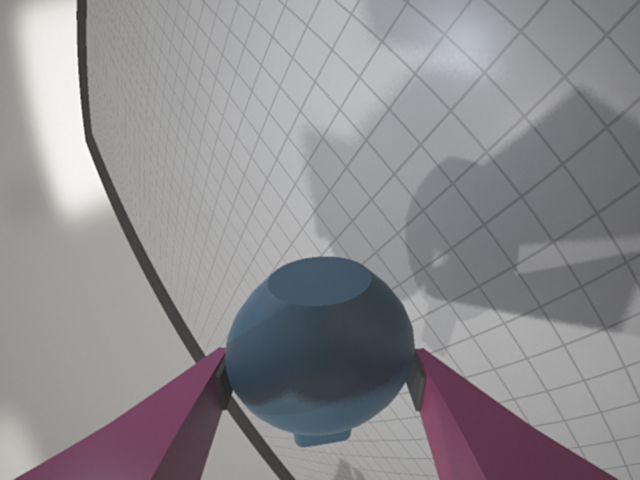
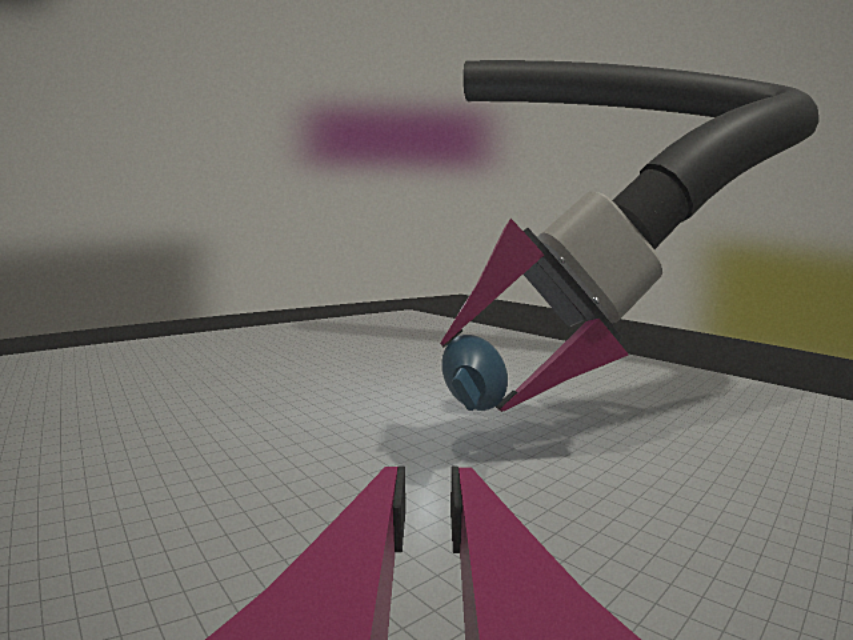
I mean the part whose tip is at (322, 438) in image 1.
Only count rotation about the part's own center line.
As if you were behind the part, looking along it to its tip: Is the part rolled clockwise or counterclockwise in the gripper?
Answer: Counterclockwise

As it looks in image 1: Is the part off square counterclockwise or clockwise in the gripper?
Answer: Counterclockwise

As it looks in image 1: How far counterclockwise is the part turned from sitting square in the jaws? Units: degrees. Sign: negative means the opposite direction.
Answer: +10.9
